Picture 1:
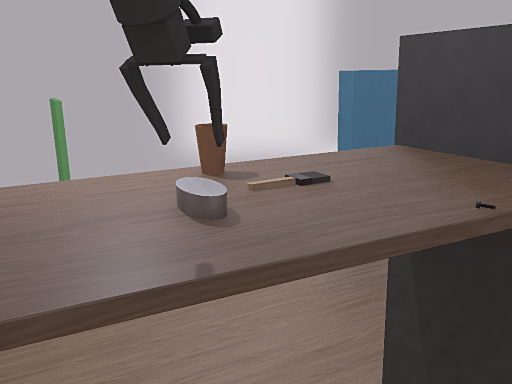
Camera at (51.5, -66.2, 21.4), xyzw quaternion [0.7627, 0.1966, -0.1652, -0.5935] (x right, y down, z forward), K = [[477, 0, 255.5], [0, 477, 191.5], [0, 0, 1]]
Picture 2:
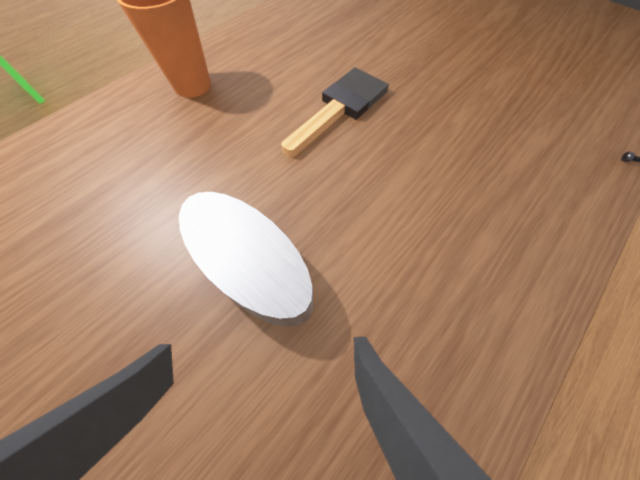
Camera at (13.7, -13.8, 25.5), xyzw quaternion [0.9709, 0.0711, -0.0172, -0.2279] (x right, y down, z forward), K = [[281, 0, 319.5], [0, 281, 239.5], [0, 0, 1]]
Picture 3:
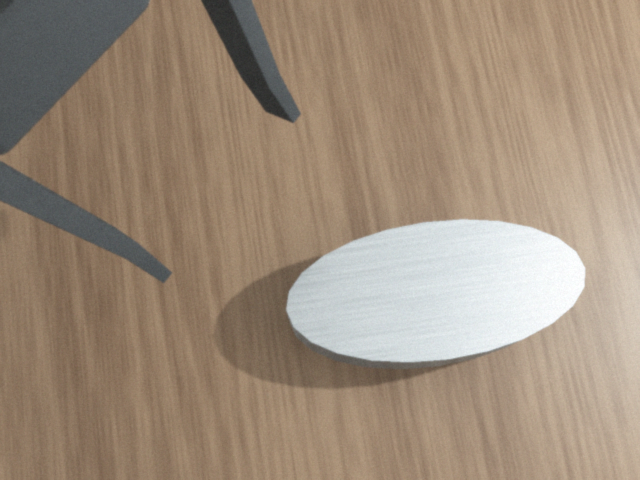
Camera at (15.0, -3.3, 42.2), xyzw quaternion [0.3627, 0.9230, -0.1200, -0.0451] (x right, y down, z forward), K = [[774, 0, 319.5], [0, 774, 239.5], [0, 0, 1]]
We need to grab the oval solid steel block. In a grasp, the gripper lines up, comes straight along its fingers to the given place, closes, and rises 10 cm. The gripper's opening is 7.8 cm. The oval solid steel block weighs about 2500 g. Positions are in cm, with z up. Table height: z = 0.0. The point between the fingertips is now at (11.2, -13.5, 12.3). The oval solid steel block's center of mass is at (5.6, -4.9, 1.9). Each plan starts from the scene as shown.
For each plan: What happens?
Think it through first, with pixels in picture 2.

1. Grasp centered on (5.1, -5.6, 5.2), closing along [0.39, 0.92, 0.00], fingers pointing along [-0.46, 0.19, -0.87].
Open fingertips: (195, 288) and (258, 211)
Their height above the table: 5.2 cm
Way in: clear.
Between the pads: nothing. They close 1.2 cm short of it.
Answer: The fingers miss it, and close on air.

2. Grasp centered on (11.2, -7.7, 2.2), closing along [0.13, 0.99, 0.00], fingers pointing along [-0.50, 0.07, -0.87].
Open fingertips: (286, 341) and (314, 253)
Their height above the table: 2.2 cm
Way in: clear.
The fingers overlap it by 1.9 cm from their tips.
They meet a corner or a slope.
That's too steep for friction to hold.
Answer: It slips out of the fingers as they lift.
